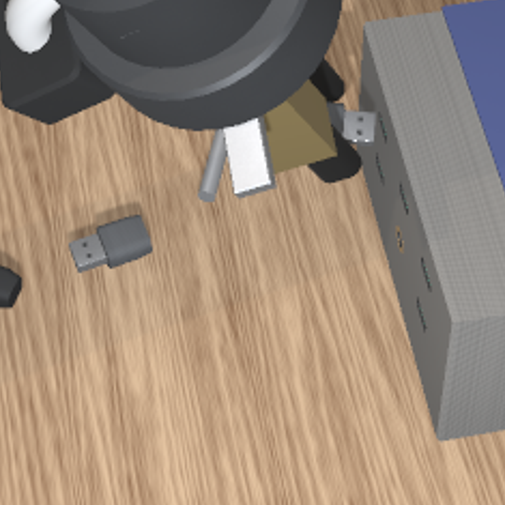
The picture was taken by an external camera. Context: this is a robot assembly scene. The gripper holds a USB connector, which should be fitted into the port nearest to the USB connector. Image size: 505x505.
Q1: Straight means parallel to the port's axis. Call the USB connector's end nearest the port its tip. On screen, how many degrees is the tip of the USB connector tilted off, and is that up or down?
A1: 14°, down

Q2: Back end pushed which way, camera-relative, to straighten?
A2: Toward the camera.

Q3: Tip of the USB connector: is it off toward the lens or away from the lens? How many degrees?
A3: Toward the lens, 9°
